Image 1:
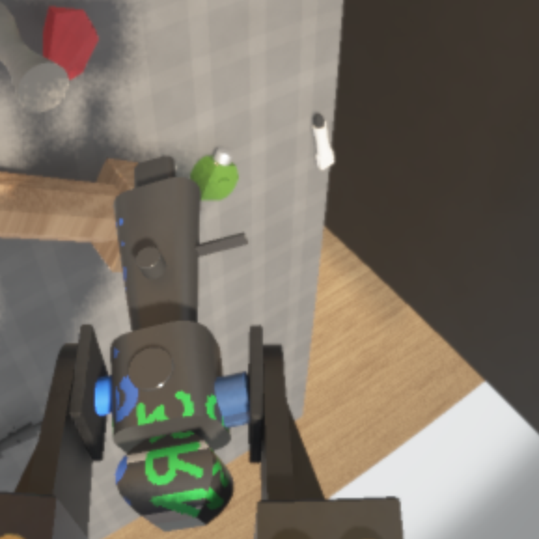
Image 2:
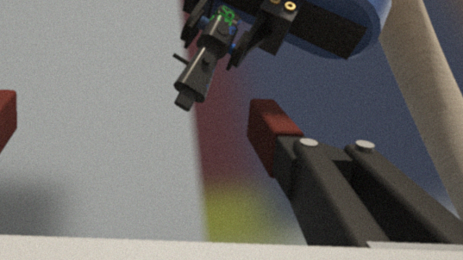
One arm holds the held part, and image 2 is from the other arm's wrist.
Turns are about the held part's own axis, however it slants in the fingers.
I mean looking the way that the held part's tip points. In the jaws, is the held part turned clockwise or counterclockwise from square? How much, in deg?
counterclockwise, 15°
